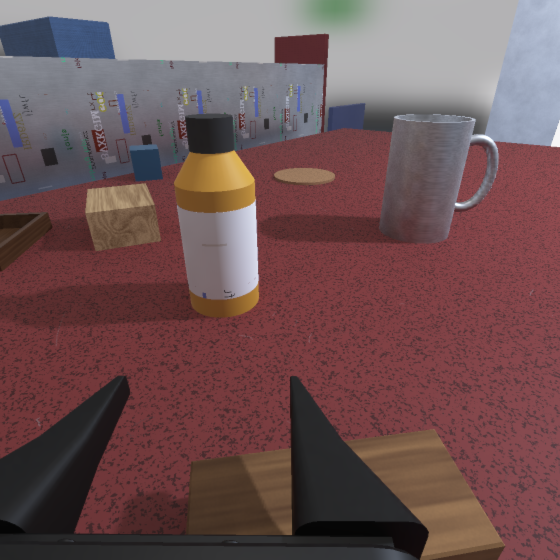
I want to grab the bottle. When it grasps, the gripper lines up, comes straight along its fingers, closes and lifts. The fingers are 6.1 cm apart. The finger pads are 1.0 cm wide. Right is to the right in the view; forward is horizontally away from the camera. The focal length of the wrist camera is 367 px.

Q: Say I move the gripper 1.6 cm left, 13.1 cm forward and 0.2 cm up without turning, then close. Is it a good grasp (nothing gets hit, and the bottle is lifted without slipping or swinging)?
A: Yes.

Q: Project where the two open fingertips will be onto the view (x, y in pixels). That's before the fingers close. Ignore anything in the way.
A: (173, 241) and (262, 241)

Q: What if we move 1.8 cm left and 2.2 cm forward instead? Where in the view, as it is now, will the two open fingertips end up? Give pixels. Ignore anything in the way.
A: (105, 346) and (247, 346)

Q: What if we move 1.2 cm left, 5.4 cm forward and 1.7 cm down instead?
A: (149, 331) and (264, 332)

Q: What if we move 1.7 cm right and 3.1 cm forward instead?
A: (191, 332) and (327, 333)

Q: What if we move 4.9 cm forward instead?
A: (164, 310) and (287, 310)

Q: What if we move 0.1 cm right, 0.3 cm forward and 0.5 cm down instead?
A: (137, 386) and (293, 387)

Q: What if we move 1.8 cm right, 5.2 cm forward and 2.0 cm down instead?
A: (205, 339) and (321, 340)
